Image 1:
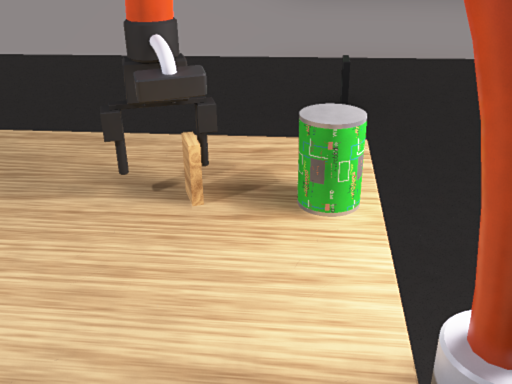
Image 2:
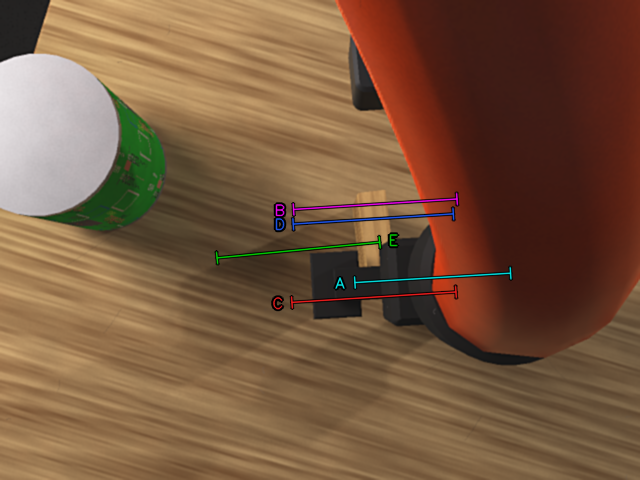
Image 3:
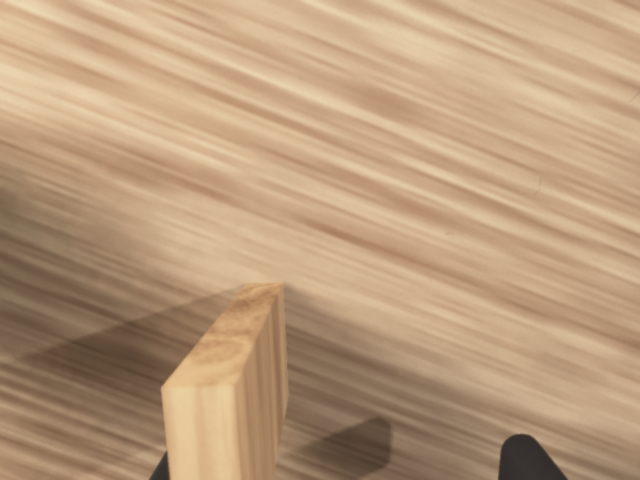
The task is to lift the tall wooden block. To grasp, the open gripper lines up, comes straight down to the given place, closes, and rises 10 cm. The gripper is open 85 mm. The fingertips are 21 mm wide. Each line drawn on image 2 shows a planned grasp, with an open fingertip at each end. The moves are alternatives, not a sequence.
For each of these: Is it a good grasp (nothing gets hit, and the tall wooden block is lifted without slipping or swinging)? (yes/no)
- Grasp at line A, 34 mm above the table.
no
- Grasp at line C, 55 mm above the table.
no
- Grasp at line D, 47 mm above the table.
yes
